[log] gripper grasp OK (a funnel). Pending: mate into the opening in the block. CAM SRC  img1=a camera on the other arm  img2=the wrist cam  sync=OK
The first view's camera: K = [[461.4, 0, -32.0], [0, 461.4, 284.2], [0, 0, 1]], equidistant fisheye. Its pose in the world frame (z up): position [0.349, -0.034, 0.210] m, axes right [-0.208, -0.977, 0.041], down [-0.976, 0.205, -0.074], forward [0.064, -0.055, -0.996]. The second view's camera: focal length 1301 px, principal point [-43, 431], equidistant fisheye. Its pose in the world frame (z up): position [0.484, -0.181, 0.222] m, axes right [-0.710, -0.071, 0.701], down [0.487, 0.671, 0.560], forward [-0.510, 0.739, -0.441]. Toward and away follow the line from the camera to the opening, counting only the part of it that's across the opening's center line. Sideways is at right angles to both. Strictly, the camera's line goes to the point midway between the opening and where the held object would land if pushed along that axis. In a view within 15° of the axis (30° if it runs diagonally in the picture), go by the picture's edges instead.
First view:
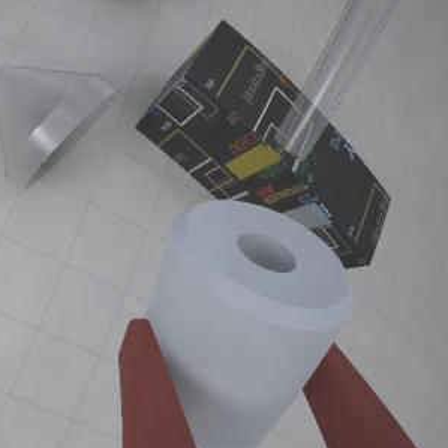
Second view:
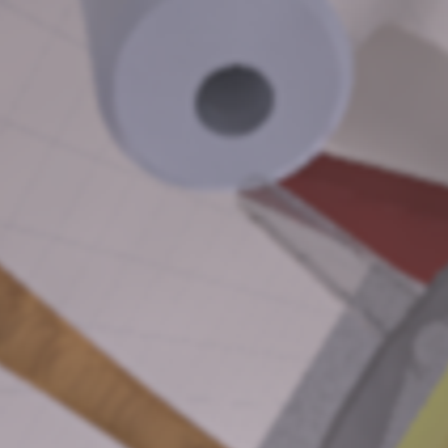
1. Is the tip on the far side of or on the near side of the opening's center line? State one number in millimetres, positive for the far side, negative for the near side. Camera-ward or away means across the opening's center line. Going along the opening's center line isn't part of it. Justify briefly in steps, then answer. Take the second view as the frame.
The second view: tip at [255, 195], opening at [234, 101]
The first view: tip at [288, 148], opening at [267, 251]
Let g be the gap along the axis, d the offset away from the second view's camera, and s the offset to the right in the second view
s ≈ -1.6 mm
In the second view it looks 12.1 mm out along the axis: 0.47 g + 0.88 d + 0.01 s = 12.1
In the first view it looks 15.1 mm out along the axis: 0.89 g - 0.44 d - 0.08 s = 15.1
Solving: g = 18.7 mm, d = 3.8 mm
Final answer: 3.8
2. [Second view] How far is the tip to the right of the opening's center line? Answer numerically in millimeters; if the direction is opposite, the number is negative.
-1.6
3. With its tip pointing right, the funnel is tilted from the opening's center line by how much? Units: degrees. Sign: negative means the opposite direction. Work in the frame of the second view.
-14
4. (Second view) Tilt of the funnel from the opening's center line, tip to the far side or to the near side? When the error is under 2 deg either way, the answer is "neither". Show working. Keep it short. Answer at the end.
Tip at [255, 195]
30 mm back along its center line: [352, 274]
If it were straight, that would be at [300, 335]
The difference has a component of 35.3 px to the near side
At about 7.4 px/mm, that's 35.3 / 7.4 = 4.8 mm
Its rear end leans asin(4.8 / 30) = 9° that way, so its tip points to the far side
Final answer: far side
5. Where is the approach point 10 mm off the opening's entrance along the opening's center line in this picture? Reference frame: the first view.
[287, 199]
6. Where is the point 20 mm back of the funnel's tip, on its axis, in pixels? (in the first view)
[355, 34]
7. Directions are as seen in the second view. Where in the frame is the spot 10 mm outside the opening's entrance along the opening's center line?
[247, 135]
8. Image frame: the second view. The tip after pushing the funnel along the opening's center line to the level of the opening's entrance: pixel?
[232, 128]
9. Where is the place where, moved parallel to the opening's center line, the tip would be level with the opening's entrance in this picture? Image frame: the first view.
[251, 255]
